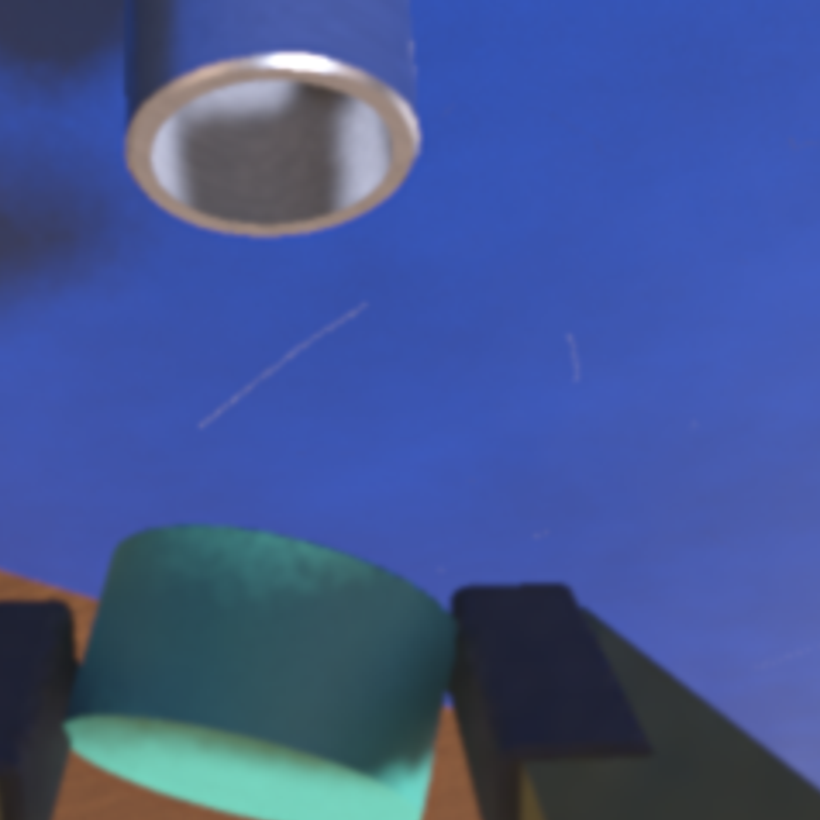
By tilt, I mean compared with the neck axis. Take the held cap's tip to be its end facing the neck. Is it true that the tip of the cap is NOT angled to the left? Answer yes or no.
yes

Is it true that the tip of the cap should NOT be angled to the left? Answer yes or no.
no

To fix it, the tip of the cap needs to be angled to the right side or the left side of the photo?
It needs to be angled to the left side.

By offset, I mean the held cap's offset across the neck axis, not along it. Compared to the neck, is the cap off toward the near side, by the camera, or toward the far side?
Toward the far side, 4.8 mm.

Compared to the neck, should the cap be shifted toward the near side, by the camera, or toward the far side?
Toward the near side, 4.8 mm.
